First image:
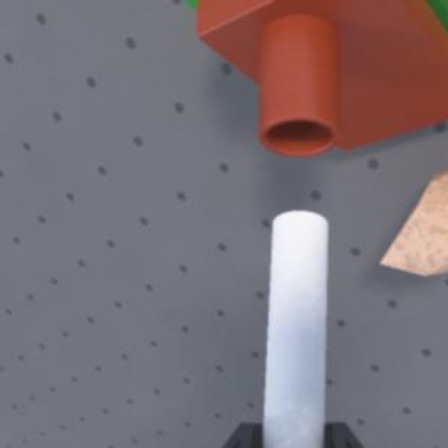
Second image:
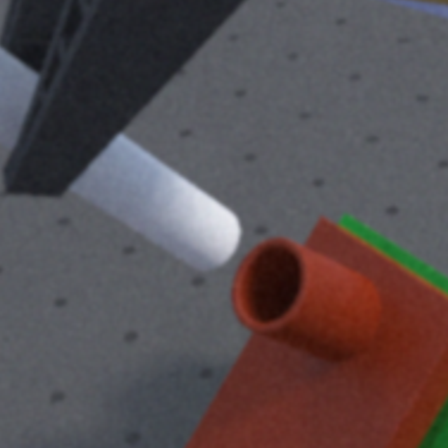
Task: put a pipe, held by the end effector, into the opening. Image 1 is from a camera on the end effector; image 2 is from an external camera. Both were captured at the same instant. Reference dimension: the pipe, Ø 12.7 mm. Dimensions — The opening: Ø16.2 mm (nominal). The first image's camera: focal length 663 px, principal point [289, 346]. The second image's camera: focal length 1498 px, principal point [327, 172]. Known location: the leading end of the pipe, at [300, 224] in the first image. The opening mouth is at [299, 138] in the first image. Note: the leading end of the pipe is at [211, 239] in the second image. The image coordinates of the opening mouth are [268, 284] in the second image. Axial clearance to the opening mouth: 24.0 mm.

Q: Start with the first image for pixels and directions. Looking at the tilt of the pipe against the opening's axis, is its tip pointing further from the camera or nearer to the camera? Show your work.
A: If it were straight, the pipe would be seen about 69° from end-on
It's seen about 62° from end-on
Its rear end leans 69 - 62 = 7° nearer to the camera, so its tip points further from the camera
So: Further
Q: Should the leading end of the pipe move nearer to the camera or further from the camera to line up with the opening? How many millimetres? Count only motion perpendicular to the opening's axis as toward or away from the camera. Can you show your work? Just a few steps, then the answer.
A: The first image: tip at [300, 224], opening at [299, 138]
The second image: tip at [211, 239], opening at [268, 284]
Let g be the gap along the axis, d the offset away from the first image's camera, and s the offset to the right in the first image
s ≈ 0.3 mm
In the first image it looks 19.0 mm out along the axis: 0.88 g + 0.47 d = 19.0
In the second image it looks -3.3 mm across the axis (down is positive): 0.74 d + 0.67 s = -3.3
Solving: g = 24.1 mm, d = -4.7 mm
So: Further, 4.7 mm
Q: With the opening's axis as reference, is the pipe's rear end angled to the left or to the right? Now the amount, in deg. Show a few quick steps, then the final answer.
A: Tip at [300, 224]
50 mm back along its center line: [293, 439]
If it were straight, that would be at [300, 442]
The difference has a component of 6.7 px to the left
At about 4.67 px/mm, that's 6.7 / 4.67 = 1.4 mm
Its rear end leans asin(1.4 / 50) = 2° that way, so its tip points to the right
So: Left, 2°
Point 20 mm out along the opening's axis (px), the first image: [299, 216]
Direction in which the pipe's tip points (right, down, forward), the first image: [0.04, -0.96, 0.29]
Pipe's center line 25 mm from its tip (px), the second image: [134, 187]
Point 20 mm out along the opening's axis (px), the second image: [206, 256]
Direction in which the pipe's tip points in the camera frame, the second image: [0.49, 0.41, 0.77]
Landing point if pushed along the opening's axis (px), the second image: [286, 274]
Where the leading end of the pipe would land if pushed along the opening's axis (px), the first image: [300, 129]
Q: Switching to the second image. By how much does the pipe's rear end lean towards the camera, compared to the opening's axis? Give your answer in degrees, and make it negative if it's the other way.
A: 3
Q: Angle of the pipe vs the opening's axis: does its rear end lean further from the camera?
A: No
